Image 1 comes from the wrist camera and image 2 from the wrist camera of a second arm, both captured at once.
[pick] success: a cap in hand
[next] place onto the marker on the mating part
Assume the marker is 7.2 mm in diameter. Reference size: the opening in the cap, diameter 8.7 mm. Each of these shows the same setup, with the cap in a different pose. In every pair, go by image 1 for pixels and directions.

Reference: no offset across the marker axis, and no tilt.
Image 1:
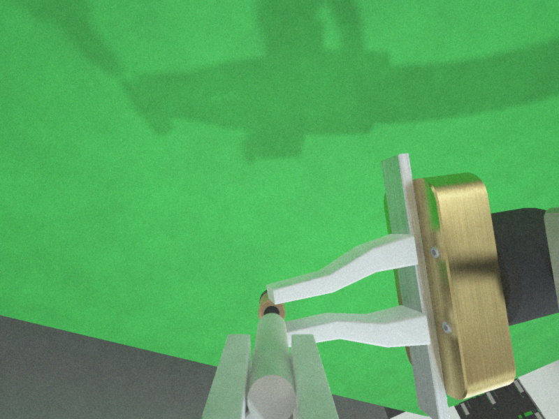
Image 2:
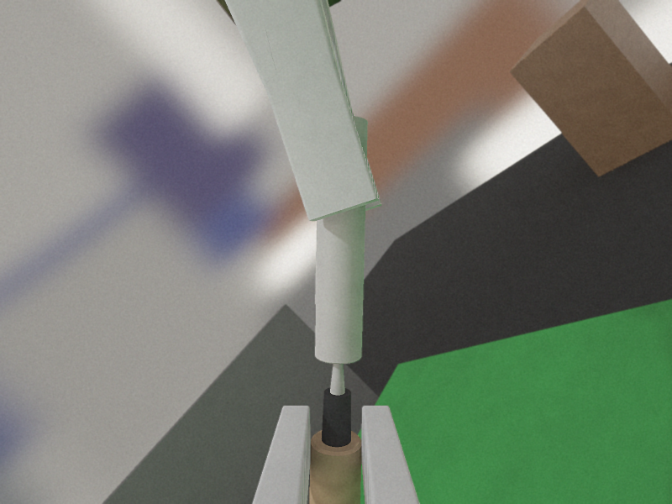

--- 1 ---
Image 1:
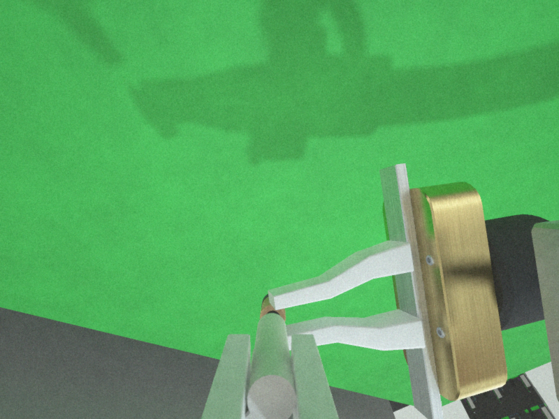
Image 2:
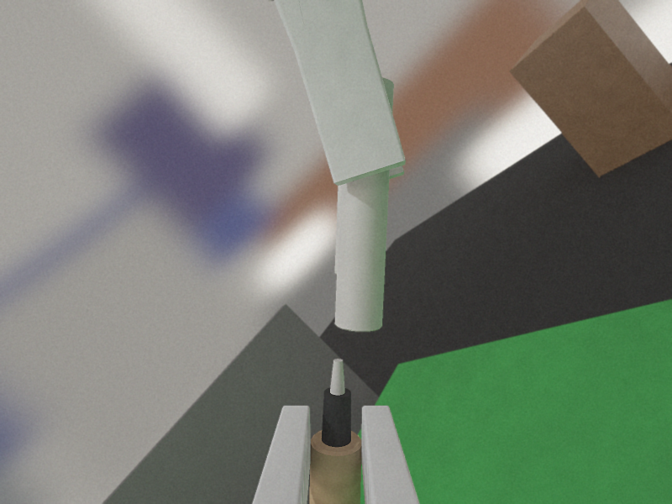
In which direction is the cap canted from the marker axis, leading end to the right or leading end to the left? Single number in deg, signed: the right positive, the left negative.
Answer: -1
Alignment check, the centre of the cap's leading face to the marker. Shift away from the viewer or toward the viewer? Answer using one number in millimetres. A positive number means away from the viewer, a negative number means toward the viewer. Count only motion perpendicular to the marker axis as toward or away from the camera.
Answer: 5
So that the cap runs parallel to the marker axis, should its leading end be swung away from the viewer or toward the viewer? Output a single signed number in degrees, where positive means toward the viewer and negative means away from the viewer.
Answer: 1
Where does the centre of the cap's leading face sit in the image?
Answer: [271, 327]

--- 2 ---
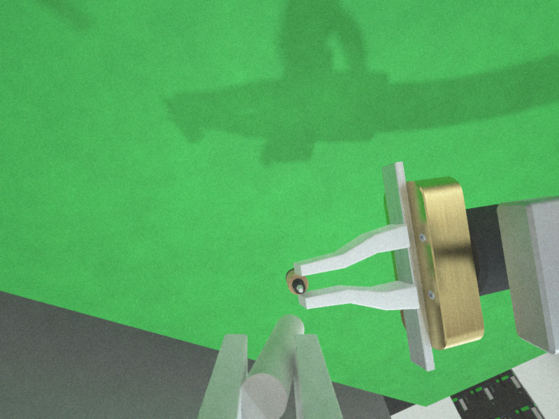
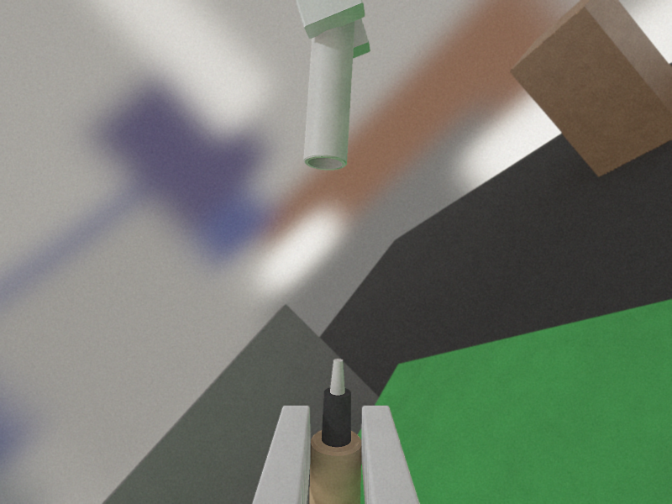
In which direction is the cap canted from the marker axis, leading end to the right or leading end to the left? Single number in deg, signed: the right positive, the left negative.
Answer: 10
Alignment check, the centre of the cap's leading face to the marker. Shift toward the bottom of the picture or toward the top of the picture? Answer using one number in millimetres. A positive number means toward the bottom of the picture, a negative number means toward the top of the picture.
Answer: -6
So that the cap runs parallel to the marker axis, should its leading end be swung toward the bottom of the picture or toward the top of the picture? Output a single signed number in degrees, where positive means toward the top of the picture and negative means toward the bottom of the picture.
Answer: 1
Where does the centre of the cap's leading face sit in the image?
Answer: [290, 328]

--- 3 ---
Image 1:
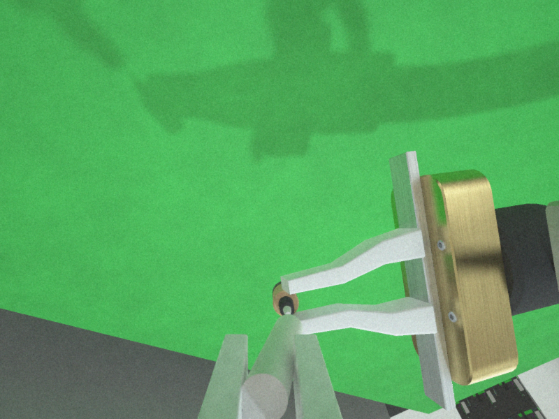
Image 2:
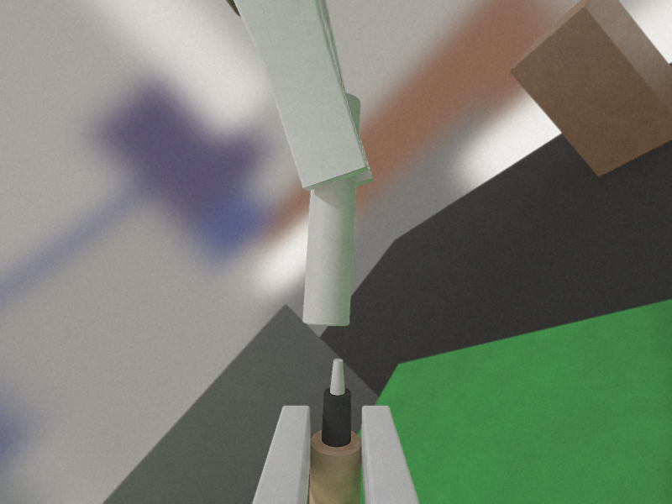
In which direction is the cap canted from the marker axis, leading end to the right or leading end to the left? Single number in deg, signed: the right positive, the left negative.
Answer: 9
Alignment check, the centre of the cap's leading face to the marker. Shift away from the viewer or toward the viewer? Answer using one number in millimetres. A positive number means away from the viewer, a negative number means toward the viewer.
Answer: -3
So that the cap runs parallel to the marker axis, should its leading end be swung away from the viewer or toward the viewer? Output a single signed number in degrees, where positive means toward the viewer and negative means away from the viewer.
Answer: 2
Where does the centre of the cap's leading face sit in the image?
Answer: [288, 328]

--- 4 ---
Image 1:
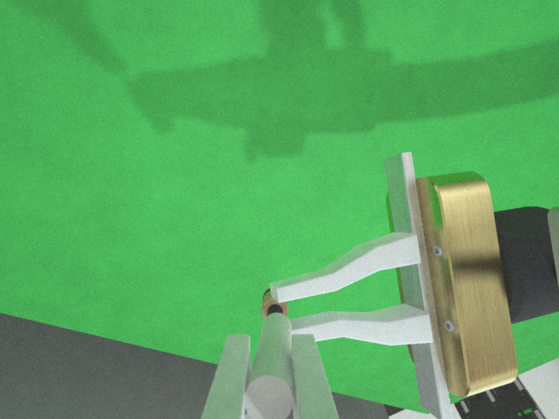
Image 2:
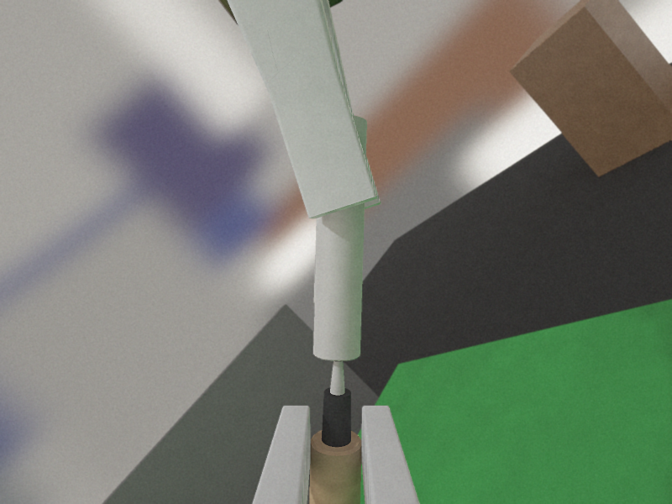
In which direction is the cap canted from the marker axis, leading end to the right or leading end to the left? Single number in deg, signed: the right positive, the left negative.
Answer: 3
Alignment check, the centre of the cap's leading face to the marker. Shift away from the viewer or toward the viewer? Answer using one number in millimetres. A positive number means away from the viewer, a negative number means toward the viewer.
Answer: 0
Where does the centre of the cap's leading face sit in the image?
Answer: [277, 326]
